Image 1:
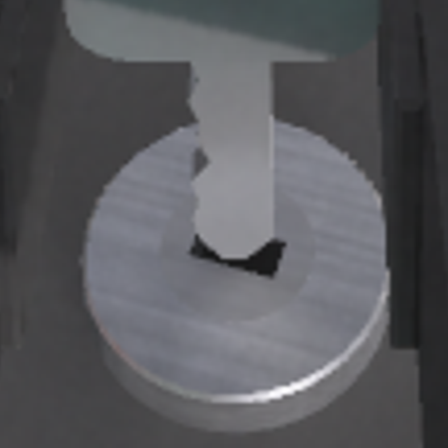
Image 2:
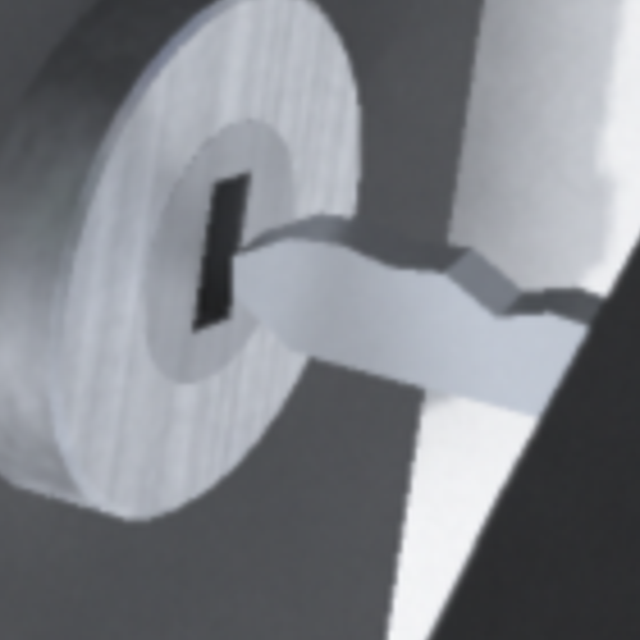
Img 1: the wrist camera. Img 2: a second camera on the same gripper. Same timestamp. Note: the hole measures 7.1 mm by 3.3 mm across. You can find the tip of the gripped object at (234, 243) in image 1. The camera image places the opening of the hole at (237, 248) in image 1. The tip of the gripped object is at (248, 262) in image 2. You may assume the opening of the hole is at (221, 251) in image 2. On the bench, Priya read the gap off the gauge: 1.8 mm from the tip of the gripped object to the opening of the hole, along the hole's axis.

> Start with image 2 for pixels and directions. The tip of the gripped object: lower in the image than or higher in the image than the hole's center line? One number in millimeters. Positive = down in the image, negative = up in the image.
0.2
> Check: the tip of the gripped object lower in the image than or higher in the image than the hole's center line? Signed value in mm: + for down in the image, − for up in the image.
0.2
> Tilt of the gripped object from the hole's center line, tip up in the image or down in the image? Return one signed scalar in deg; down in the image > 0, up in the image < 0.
0
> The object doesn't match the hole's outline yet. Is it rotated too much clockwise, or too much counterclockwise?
It's rotated too much counterclockwise.
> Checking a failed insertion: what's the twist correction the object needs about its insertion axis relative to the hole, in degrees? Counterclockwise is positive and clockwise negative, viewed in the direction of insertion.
-17°
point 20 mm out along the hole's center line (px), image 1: (231, 105)
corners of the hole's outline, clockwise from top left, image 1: (202, 219), (286, 242), (274, 279), (188, 255)
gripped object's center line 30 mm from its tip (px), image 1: (224, 16)
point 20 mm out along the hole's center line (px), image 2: (608, 353)
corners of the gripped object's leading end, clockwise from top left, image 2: (232, 256), (263, 231), (264, 267), (232, 293)
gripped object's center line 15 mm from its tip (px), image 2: (538, 339)
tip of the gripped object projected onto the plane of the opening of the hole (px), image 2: (214, 253)
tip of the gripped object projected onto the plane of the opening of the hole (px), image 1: (235, 255)
